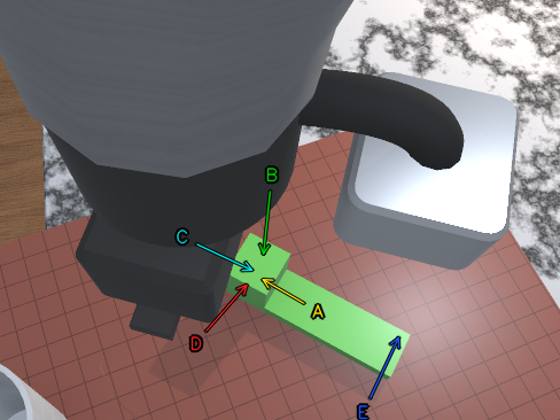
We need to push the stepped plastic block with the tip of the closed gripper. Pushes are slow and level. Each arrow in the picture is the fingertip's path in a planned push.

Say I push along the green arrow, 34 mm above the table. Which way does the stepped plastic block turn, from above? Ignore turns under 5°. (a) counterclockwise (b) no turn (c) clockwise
a

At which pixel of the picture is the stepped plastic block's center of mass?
[292, 295]

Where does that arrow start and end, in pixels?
From [270, 191] to [263, 253]
